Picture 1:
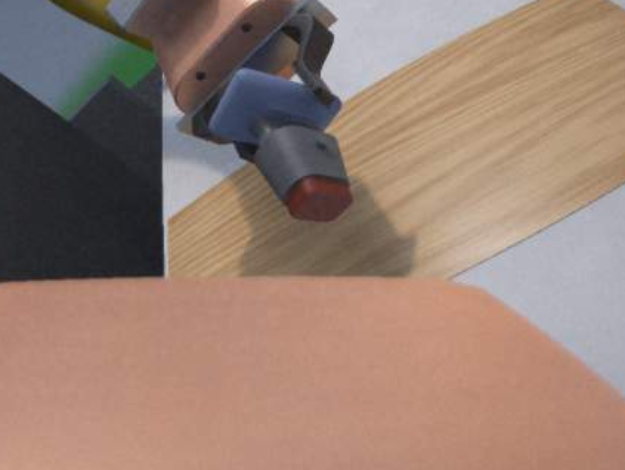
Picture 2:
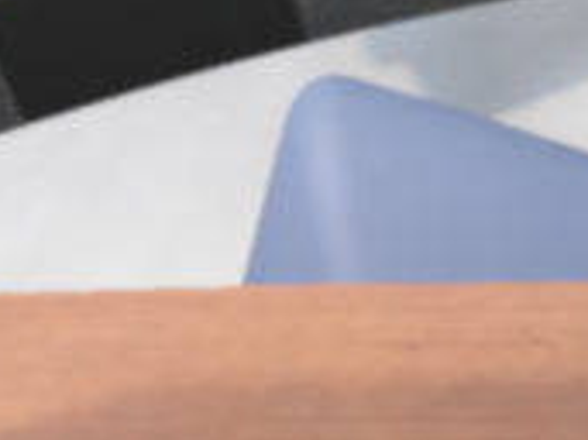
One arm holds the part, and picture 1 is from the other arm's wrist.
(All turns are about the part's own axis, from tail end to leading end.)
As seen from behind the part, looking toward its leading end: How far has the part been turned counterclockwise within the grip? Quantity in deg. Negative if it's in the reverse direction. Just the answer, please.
-18
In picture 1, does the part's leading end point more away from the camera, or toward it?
Toward
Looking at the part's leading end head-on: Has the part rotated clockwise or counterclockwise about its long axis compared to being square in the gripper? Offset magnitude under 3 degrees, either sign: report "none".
Counterclockwise
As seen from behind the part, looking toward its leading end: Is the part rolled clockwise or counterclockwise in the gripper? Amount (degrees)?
18 degrees clockwise
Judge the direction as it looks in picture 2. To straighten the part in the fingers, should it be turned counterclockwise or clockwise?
Counterclockwise
